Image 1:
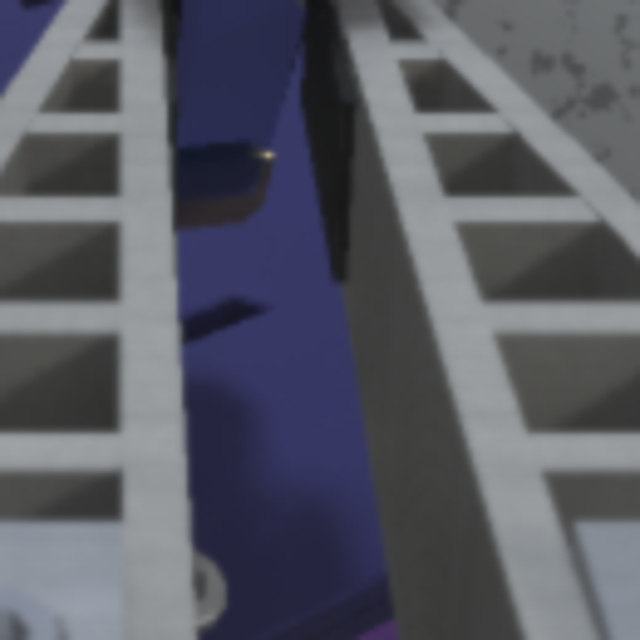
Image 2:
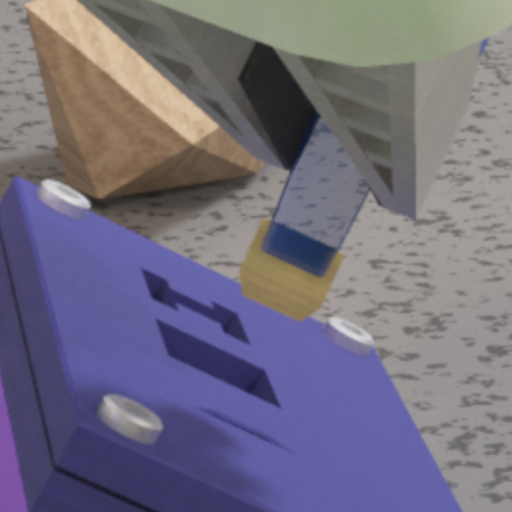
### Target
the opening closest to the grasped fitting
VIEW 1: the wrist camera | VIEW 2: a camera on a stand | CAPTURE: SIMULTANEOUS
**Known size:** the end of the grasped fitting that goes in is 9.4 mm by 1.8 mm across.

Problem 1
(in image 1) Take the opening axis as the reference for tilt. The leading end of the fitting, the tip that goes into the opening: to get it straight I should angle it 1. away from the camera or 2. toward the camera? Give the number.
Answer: 2

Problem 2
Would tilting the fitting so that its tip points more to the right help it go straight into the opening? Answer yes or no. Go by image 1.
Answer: no

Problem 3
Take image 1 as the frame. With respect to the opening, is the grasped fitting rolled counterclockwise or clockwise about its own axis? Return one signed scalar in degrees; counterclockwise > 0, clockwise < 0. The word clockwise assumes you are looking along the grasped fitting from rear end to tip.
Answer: -19.9

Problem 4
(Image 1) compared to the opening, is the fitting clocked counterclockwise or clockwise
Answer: clockwise

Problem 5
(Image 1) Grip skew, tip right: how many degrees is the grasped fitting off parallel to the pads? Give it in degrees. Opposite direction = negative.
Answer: -5.2
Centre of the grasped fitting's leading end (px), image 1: (199, 221)
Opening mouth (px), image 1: (211, 318)
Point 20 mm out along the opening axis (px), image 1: (265, 165)
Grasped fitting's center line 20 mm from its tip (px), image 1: (232, 48)
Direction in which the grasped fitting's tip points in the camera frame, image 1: [-0.09, 0.69, 0.72]
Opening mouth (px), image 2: (242, 426)
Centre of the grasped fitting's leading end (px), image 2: (272, 308)
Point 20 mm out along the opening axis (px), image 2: (335, 261)
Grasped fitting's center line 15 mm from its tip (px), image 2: (331, 178)
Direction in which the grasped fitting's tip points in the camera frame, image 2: [-0.42, 0.91, 0.07]
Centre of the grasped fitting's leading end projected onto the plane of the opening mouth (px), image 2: (215, 409)
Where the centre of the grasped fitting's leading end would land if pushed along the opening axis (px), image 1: (169, 312)
